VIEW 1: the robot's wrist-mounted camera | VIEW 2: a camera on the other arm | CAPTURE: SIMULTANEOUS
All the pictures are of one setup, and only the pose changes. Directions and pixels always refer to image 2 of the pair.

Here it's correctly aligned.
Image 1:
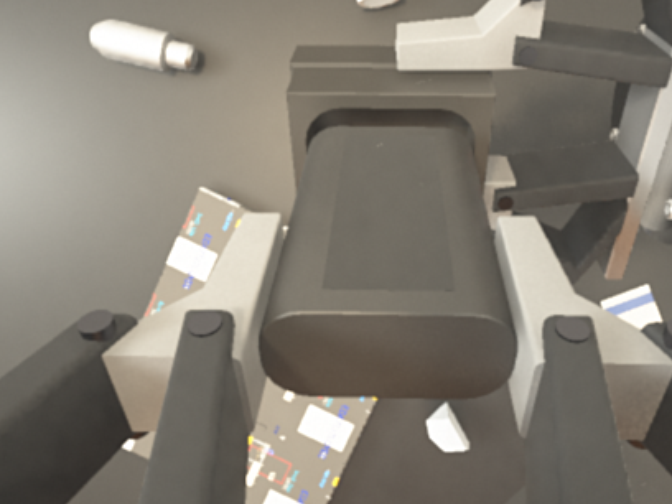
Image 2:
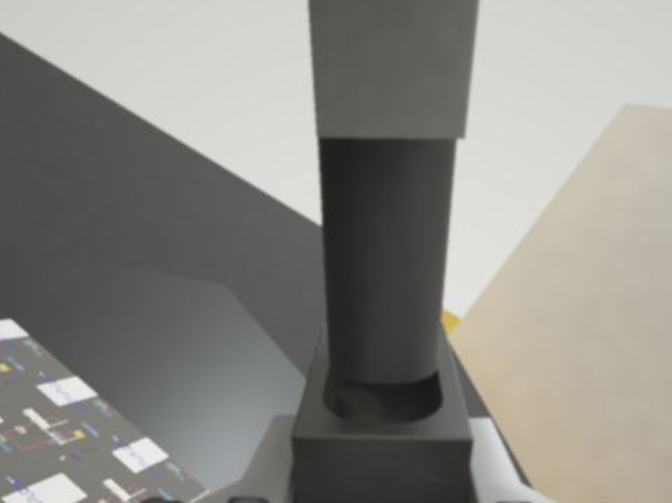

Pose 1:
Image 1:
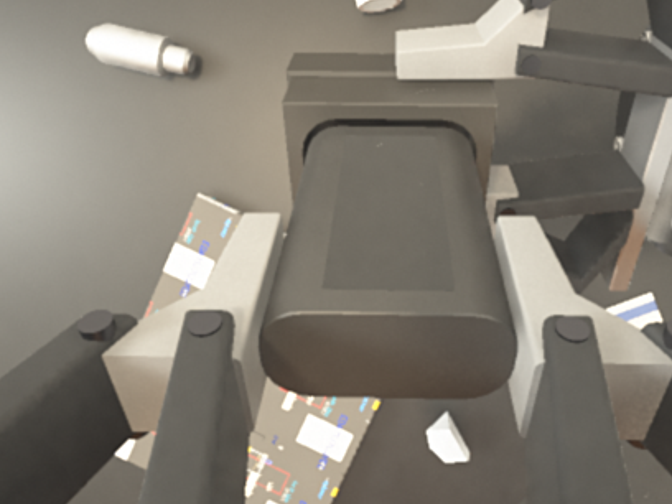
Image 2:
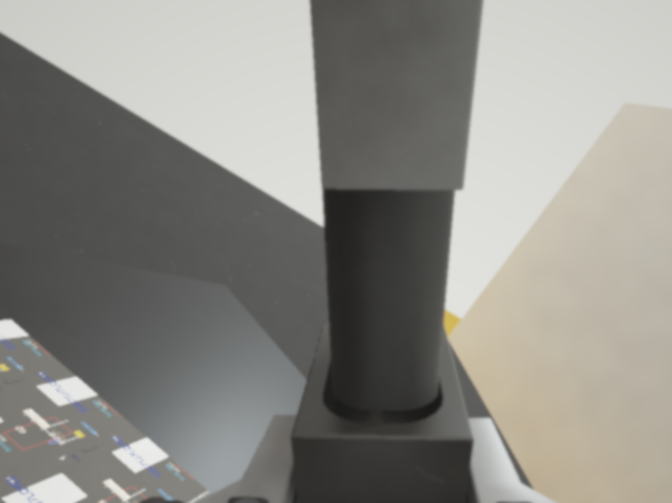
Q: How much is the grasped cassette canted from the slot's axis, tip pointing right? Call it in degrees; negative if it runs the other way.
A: 0
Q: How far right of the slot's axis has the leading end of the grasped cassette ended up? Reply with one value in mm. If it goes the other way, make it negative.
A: 0.4
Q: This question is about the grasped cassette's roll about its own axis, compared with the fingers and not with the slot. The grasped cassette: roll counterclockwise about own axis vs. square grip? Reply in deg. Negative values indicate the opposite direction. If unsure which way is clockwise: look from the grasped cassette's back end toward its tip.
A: 0
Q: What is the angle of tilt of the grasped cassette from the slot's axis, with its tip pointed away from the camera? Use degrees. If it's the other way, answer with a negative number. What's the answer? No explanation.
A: 0
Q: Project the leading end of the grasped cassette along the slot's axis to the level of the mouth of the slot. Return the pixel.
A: [385, 367]

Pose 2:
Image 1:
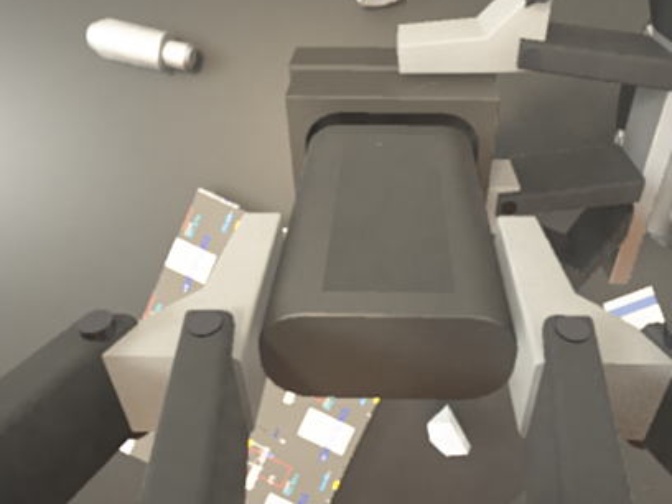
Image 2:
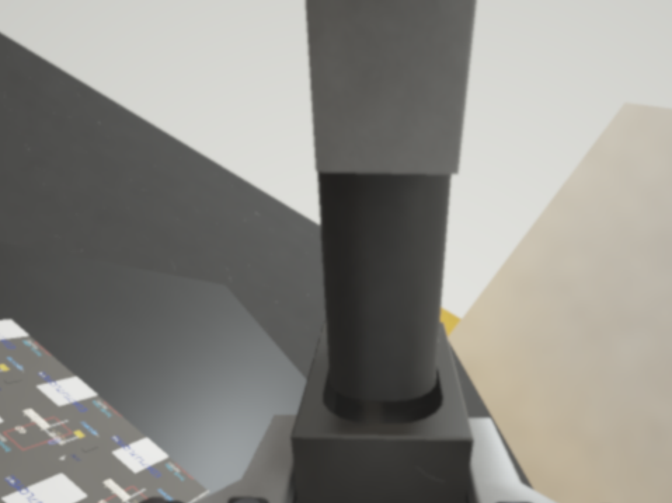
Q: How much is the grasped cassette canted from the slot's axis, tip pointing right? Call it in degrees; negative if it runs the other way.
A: 0
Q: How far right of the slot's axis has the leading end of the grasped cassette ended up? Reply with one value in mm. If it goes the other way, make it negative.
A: -0.1
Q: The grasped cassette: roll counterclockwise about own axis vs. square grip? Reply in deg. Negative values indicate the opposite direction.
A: 0
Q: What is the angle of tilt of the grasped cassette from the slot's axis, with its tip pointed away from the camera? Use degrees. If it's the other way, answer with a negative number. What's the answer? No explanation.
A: 0
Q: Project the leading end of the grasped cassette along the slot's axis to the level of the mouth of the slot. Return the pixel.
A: [382, 365]

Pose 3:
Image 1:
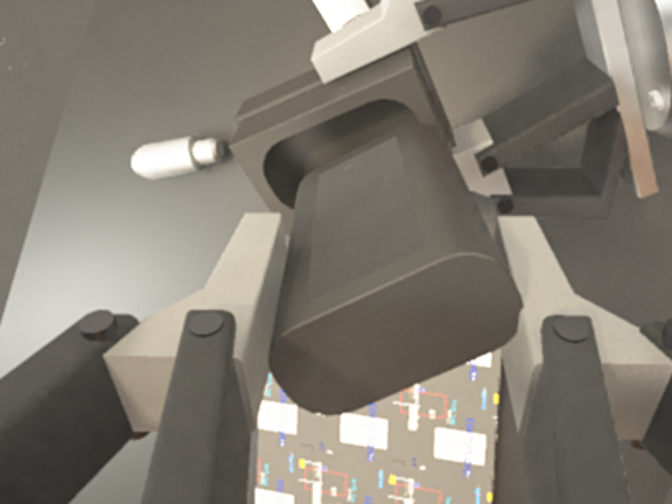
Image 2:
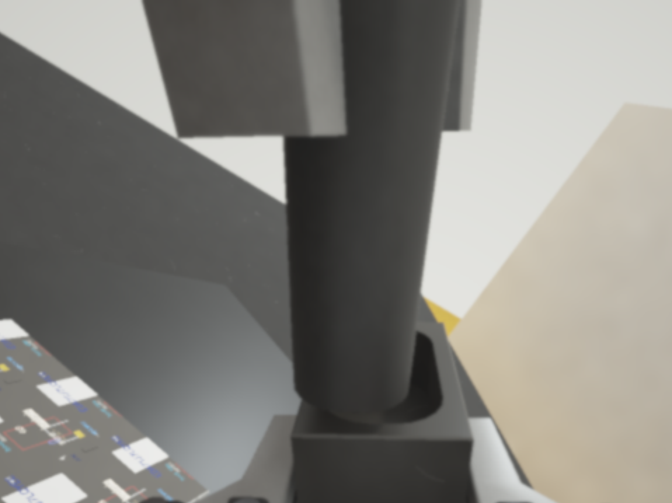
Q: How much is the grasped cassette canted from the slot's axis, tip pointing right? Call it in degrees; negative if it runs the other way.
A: -3
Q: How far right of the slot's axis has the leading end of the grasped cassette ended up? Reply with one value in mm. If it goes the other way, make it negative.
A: -6.1
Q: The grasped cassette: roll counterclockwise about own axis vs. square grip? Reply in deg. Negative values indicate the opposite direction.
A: 27
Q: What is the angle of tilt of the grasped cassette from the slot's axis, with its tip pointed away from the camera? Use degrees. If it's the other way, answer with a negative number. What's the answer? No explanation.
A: 5
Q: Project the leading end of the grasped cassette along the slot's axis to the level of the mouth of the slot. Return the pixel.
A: [353, 379]

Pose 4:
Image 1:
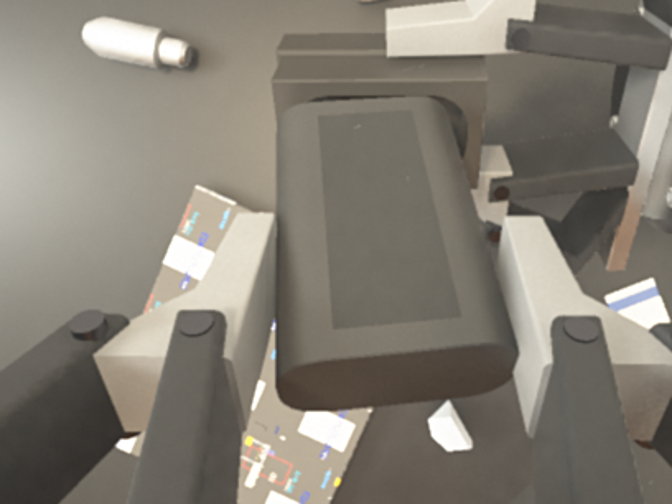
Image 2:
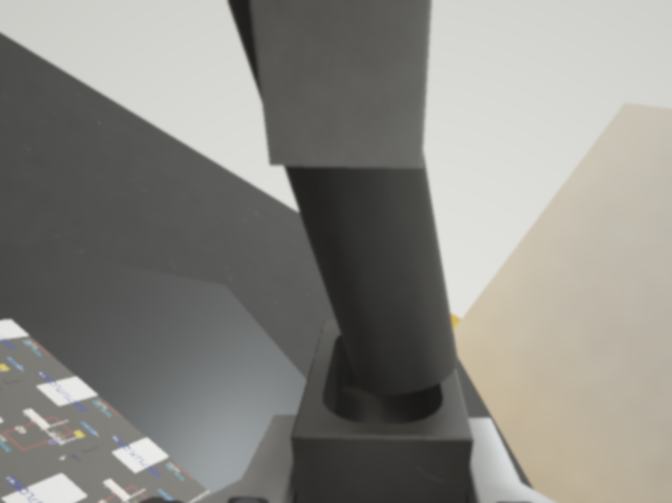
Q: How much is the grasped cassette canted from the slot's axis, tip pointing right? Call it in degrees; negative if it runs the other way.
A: 14
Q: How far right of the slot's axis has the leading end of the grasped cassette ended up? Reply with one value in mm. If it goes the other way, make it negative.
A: 4.3
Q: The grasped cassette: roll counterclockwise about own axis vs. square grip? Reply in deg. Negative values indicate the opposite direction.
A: -1
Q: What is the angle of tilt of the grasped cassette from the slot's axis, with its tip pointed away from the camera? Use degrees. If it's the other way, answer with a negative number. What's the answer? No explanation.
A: 8
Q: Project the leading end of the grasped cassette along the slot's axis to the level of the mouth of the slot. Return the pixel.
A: [404, 358]

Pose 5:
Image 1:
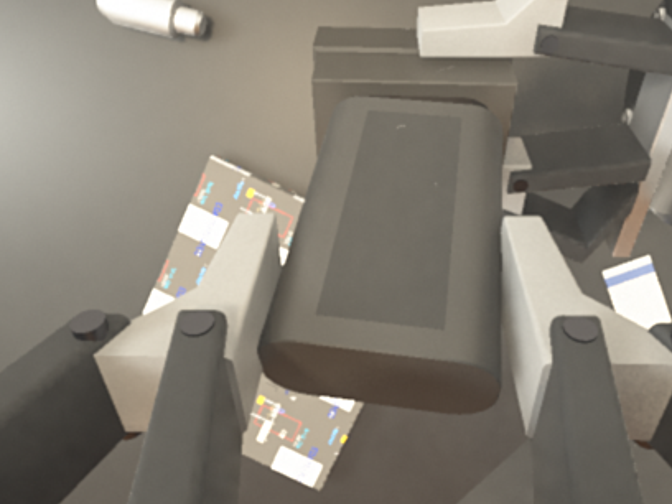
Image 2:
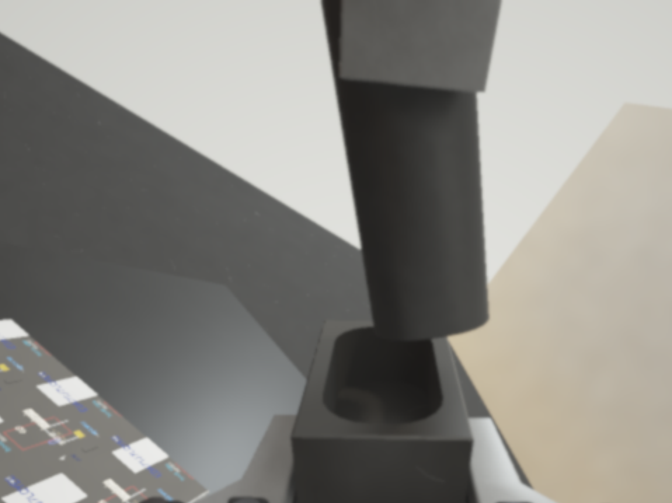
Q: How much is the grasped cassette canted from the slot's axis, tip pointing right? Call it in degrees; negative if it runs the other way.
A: 10
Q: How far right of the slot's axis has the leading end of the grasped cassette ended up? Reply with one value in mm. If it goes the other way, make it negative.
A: 8.0
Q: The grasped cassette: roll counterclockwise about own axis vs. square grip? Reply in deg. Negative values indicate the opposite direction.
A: 1
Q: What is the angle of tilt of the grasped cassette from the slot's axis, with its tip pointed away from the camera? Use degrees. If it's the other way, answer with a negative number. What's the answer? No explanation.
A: -7
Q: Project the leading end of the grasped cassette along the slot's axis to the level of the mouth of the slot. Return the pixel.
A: [422, 367]
